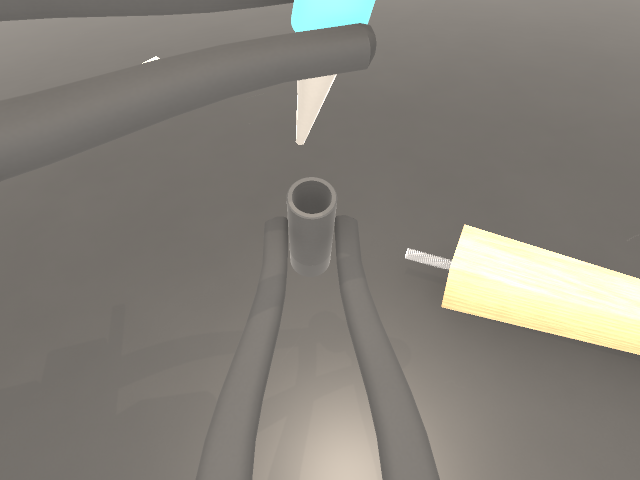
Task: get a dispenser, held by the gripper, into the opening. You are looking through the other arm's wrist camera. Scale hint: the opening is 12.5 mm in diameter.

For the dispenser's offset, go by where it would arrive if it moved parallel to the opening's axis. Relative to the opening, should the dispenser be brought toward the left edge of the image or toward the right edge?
It should be brought toward the right edge.
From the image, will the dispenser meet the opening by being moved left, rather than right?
No
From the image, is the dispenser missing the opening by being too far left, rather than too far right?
Yes
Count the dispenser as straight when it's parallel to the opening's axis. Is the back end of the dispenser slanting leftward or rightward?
It slants rightward.
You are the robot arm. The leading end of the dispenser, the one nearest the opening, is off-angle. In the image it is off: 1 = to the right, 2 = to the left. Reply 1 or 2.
2
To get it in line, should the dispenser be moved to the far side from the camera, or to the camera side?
To the camera side, 2.9 mm.
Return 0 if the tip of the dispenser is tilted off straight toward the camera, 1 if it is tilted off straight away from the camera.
0
